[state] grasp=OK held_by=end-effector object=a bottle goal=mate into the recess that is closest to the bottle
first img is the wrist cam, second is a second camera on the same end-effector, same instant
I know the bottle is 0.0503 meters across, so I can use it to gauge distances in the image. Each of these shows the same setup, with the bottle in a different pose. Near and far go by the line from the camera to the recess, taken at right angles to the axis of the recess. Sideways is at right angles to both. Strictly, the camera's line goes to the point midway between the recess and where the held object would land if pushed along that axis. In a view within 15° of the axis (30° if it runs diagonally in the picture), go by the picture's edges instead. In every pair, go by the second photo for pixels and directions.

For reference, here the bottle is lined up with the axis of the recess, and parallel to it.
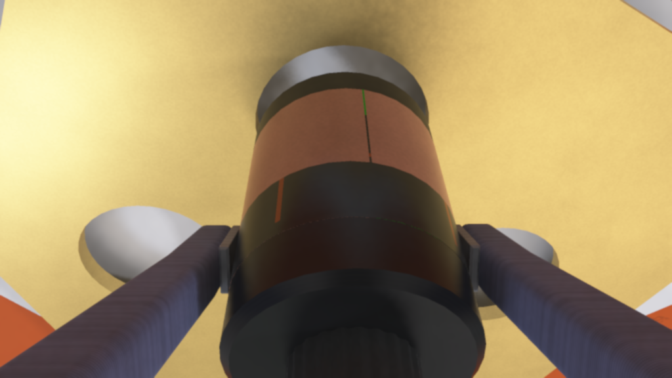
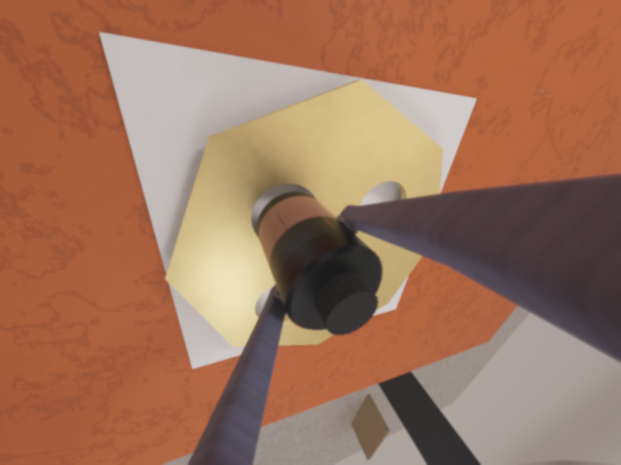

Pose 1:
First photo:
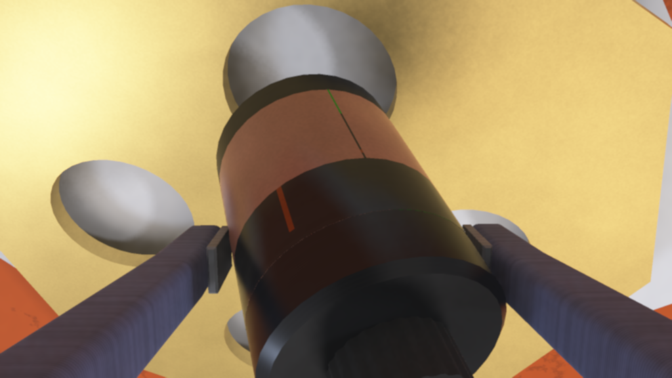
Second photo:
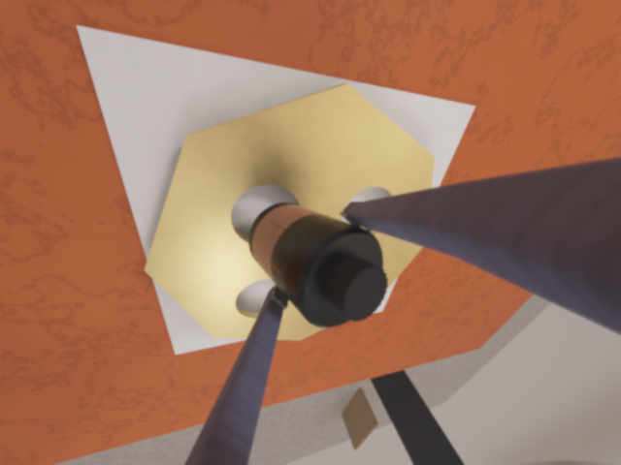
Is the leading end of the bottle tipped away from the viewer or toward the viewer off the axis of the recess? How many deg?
Away, 10°

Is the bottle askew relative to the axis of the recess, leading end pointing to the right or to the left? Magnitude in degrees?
Left, 16°

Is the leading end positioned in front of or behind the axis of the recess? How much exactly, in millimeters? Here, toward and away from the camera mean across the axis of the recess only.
Behind, 8.1 mm
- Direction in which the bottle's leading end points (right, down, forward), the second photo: [-0.52, -0.27, 0.81]

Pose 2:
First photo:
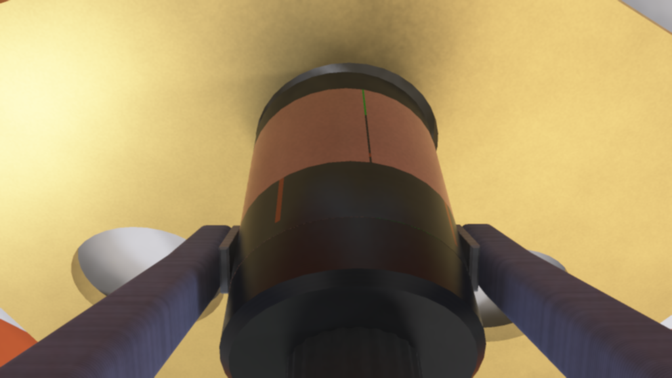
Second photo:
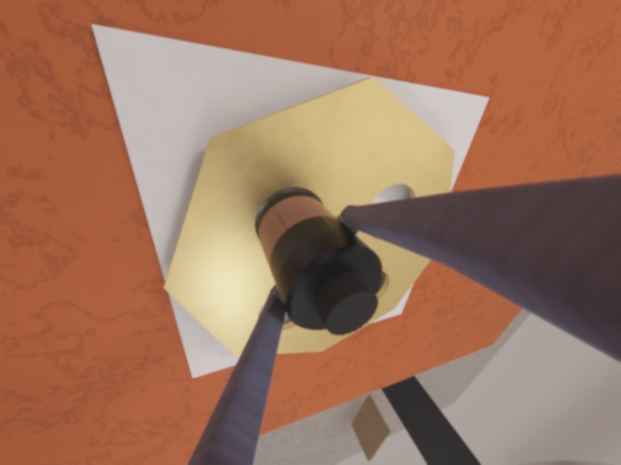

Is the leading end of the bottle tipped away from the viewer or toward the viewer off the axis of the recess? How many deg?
0°

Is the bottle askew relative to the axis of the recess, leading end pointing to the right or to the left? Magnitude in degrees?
0°

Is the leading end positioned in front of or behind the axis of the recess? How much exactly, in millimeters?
Behind, 0.3 mm
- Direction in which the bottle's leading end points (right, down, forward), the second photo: [-0.37, -0.48, 0.80]
